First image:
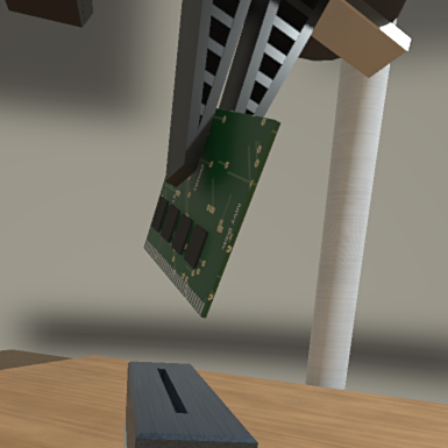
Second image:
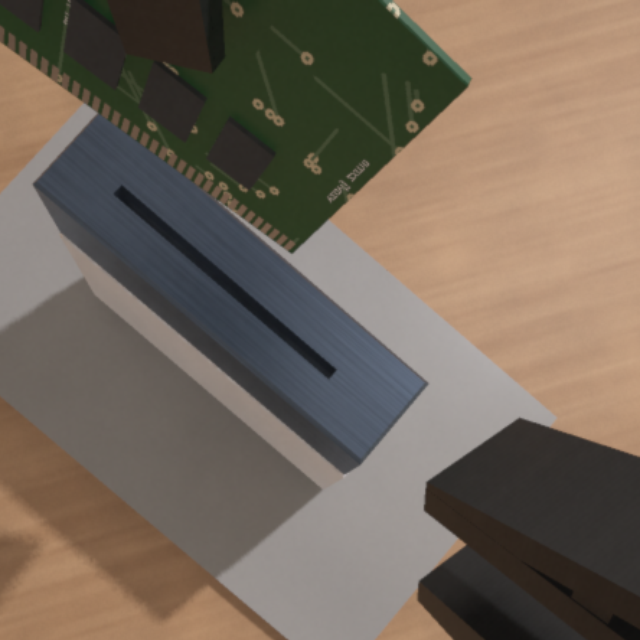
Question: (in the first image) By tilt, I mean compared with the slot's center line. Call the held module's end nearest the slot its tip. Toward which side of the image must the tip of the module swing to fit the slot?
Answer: Right
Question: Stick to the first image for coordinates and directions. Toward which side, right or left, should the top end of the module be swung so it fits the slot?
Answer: left
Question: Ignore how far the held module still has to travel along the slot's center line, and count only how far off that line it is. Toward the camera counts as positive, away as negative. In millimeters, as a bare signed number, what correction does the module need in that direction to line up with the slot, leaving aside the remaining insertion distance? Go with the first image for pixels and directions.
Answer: 18.6
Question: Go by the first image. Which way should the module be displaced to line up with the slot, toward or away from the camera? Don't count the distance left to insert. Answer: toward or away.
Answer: toward
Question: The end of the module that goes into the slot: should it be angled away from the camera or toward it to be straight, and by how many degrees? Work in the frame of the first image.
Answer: Toward the camera, 15°
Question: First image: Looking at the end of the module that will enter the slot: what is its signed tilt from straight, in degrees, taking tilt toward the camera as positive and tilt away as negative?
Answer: -15°
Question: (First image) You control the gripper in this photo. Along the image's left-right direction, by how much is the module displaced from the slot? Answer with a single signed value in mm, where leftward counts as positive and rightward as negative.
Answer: +2.1 mm
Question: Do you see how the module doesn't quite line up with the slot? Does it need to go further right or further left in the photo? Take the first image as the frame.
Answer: It needs to go further right.
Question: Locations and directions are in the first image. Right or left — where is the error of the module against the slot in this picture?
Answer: Left
